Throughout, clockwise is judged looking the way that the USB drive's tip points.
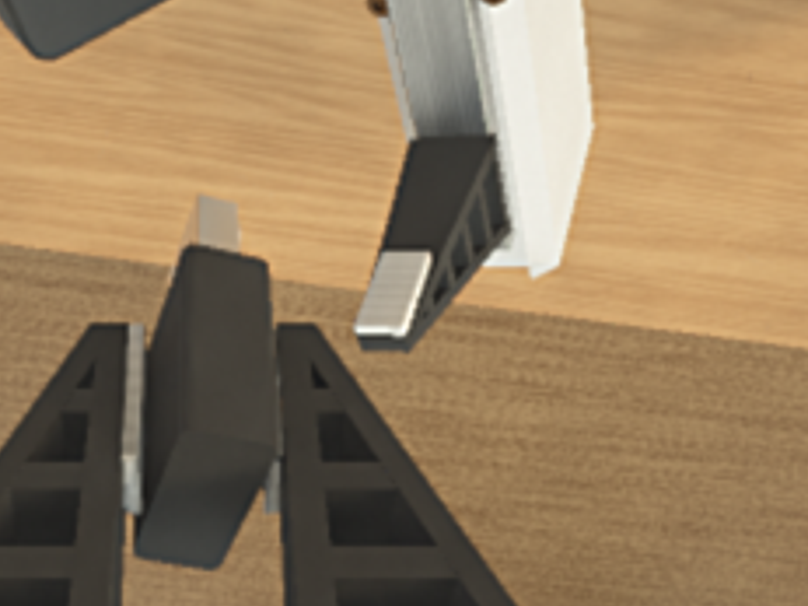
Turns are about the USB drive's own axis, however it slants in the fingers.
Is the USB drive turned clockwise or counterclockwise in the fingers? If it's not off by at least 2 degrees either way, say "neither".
clockwise
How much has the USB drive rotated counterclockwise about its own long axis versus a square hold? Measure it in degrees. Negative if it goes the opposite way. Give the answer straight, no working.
-16
